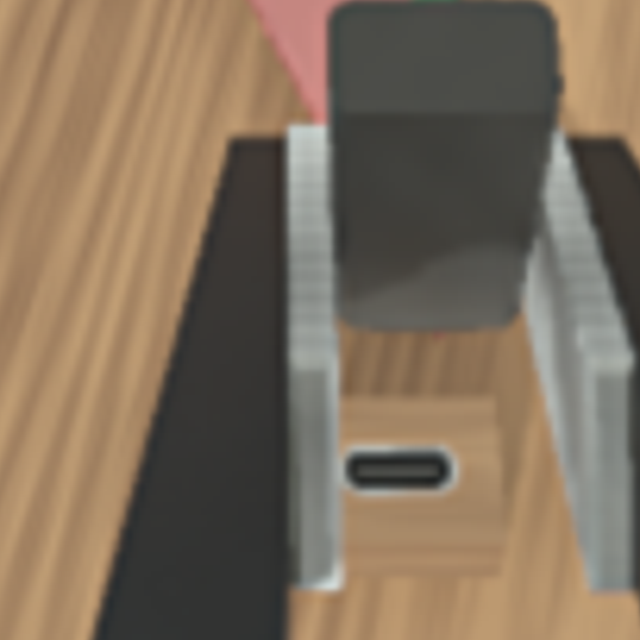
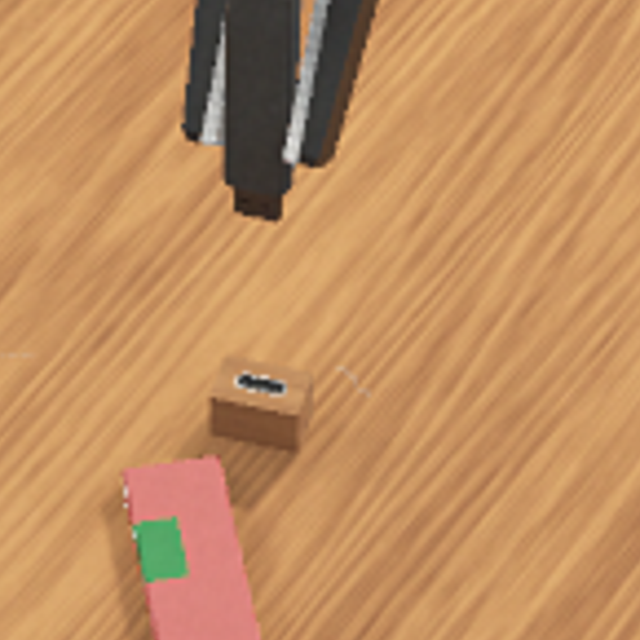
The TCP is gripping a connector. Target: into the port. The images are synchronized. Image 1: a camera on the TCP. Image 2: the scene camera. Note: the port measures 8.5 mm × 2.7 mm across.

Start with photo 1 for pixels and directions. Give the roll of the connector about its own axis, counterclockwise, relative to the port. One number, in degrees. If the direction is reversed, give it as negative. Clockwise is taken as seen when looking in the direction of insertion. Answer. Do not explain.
-1.2
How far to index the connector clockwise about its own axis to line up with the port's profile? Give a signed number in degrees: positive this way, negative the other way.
-1.2
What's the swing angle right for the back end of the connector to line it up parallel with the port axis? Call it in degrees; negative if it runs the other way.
1.1
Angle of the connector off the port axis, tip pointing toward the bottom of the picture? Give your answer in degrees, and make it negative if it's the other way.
-4.4
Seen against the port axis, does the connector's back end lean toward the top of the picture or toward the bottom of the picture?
Down
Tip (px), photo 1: [423, 313]
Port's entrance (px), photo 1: [398, 469]
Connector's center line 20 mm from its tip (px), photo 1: [430, 222]
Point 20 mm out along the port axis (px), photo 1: [405, 388]
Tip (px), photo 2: [257, 214]
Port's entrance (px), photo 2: [261, 384]
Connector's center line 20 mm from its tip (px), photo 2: [260, 119]
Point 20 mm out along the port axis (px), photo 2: [259, 305]
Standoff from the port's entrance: 40 mm
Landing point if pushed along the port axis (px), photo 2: [261, 378]
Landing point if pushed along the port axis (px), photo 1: [405, 489]
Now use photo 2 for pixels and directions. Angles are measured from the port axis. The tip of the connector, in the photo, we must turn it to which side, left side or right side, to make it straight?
right
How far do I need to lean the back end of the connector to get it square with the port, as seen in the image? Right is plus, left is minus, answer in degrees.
-2.4°
